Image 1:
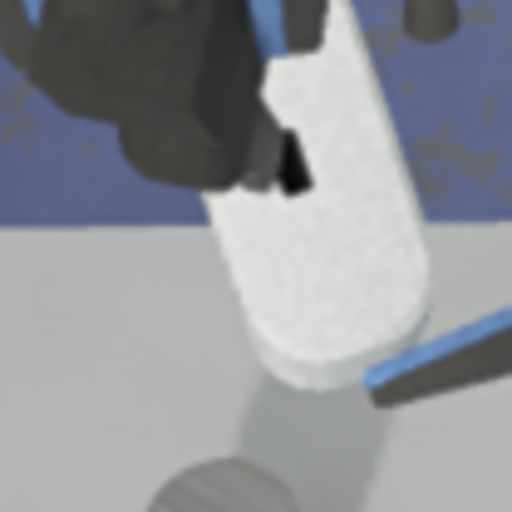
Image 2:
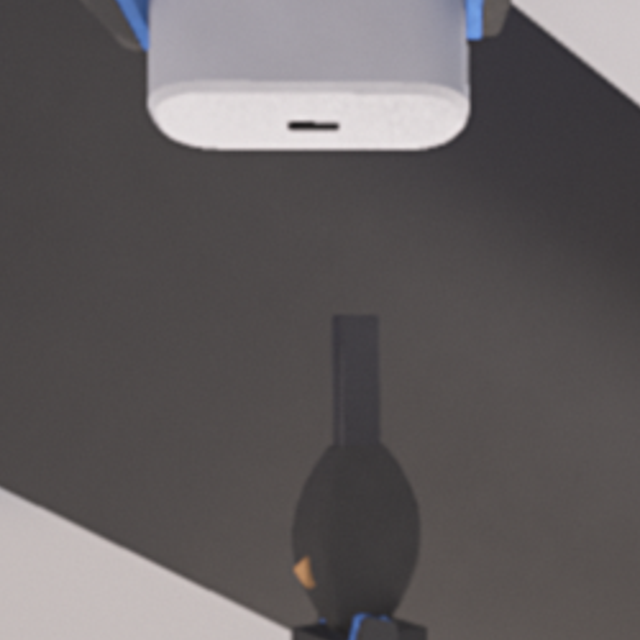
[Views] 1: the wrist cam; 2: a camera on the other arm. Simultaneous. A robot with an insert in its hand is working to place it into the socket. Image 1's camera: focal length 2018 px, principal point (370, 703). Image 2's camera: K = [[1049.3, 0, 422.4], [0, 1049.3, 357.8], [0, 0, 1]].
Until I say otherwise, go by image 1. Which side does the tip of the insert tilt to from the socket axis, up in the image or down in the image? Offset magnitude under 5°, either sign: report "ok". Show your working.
Tip at (264, 159)
30 mm back along its center line: (195, 69)
If it were straight, that would be at (253, 49)
The difference has a component of 19.0 px down in the image
At about 13.7 px/mm, that's 19.0 / 13.7 = 1.4 mm
Its rear end leans asin(1.4 / 30) = 3° that way, so its tip points up in the image
Answer: ok

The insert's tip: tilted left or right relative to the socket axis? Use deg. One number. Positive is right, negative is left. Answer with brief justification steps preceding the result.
Tip at (264, 159)
30 mm back along its center line: (195, 69)
If it were straight, that would be at (253, 49)
The difference has a component of 58.2 px left
At about 13.7 px/mm, that's 58.2 / 13.7 = 4.2 mm
Its rear end leans asin(4.2 / 30) = 8° that way, so its tip points right
Answer: 8

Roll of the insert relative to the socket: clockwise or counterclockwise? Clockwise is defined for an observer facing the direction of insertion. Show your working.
Across its tip, its midline runs from (256, 194) to (271, 124)
Matched to the socket, that would run from (275, 192) to (252, 126)
So it's rolled about 32° clockwise
Answer: Clockwise

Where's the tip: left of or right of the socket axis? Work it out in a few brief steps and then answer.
Tip at (264, 159), socket at (289, 162)
Gap along the axis ≈ 24.4 mm
Pushed straight in, it lands at (270, 224)
Its miss has a component of 18.5 px left
Scale that way ≈ 10.01 px/mm
Offset = 18.5 / 10.01 = 1.8 mm
Answer: Left

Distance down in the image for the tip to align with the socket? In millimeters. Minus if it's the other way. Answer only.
-6.2

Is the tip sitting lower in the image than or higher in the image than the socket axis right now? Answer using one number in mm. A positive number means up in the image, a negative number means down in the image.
-6.2
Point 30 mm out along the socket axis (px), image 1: (284, 69)
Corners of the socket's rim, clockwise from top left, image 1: (263, 137), (293, 127), (314, 188), (284, 198)
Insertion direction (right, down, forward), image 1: [-0.03, 0.00, 1.00]
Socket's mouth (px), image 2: (313, 126)
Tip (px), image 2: (355, 315)
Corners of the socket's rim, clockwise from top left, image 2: (287, 121), (337, 121), (338, 131), (289, 131)
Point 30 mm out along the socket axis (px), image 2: (314, 352)
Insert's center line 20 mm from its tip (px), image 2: (357, 469)
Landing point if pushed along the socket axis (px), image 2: (353, 137)
